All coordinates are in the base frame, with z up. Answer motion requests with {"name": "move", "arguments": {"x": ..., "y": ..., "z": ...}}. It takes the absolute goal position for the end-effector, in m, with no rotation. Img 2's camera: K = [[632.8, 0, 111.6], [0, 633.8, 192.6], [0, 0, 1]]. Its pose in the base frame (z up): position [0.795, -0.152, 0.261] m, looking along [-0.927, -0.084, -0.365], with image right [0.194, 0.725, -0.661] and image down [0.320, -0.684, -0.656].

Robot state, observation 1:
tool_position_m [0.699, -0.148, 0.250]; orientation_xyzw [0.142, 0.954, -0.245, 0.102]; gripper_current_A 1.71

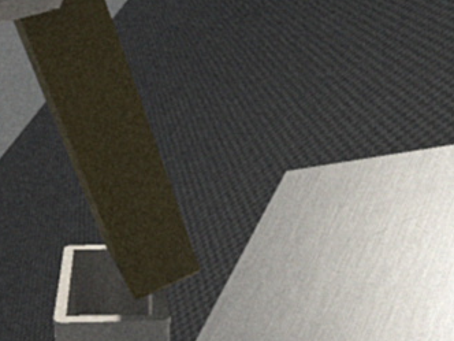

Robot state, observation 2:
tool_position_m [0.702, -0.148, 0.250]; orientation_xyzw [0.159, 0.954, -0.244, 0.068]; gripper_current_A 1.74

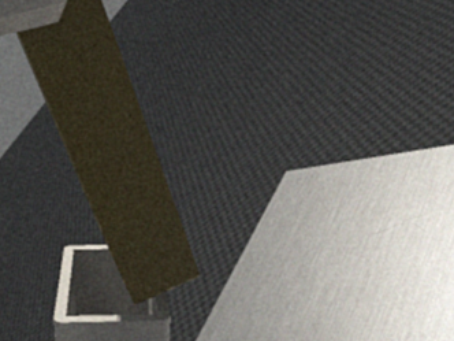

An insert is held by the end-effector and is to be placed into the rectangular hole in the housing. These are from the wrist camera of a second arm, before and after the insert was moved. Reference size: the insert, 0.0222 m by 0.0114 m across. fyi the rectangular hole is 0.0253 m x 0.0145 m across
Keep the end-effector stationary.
{"name": "move", "arguments": {"x": 0.702, "y": -0.148, "z": 0.250}}

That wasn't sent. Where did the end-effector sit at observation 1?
[0.699, -0.148, 0.250]

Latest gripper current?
1.74 A

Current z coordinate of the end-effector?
0.250 m
